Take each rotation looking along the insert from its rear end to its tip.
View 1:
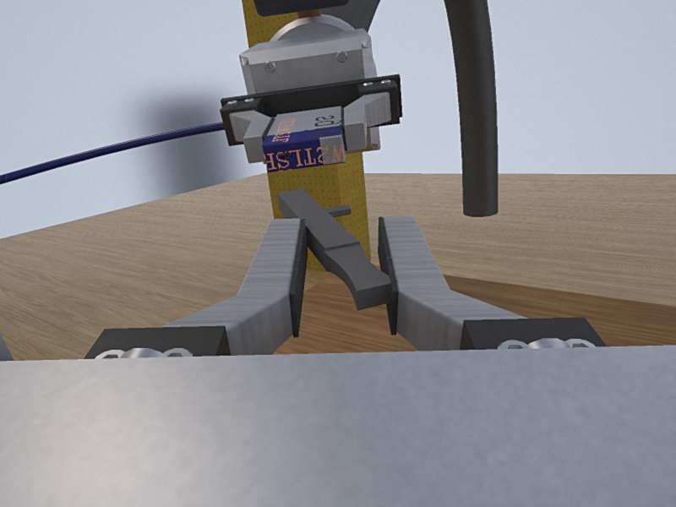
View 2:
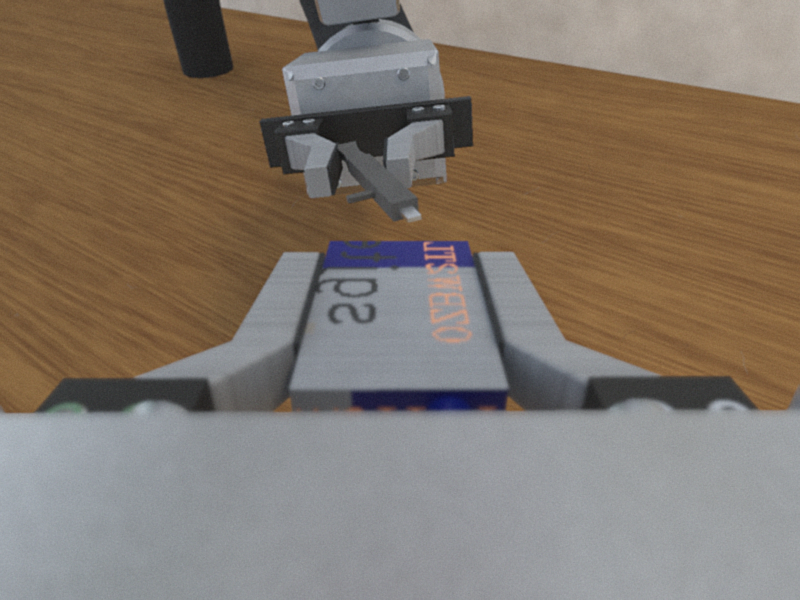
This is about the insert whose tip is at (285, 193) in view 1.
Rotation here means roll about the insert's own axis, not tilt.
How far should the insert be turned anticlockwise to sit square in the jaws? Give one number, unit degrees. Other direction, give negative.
-0.8
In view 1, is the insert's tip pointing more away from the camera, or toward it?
away
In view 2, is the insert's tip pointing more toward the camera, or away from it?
toward
